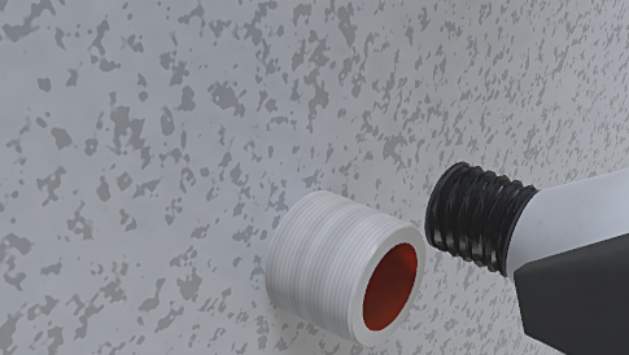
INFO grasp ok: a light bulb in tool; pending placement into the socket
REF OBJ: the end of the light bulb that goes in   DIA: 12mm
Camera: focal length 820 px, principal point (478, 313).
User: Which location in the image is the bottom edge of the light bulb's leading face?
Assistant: (430, 246)
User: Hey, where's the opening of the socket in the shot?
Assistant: (391, 287)
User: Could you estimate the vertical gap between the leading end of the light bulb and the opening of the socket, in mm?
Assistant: 7.3 mm
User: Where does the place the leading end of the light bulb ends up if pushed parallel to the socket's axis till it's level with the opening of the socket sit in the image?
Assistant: (400, 186)
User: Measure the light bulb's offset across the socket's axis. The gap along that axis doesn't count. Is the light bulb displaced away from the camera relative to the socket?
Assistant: No
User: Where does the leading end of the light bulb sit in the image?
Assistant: (447, 204)
